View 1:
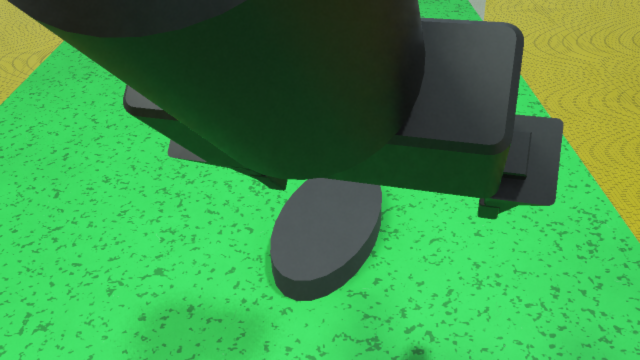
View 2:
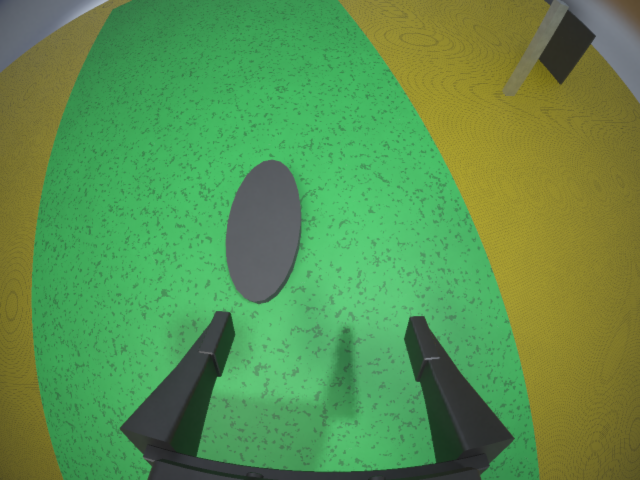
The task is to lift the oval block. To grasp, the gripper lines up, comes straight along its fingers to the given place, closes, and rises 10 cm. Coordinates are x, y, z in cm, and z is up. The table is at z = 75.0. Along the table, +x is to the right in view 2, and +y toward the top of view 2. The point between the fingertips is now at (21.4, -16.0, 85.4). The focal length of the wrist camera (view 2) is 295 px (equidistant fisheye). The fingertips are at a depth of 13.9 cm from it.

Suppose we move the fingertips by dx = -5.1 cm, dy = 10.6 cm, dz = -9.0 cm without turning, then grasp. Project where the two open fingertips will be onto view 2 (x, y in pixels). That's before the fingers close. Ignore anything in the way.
(216, 208) and (310, 209)

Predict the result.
It's held firmly, and lifts cleanly.
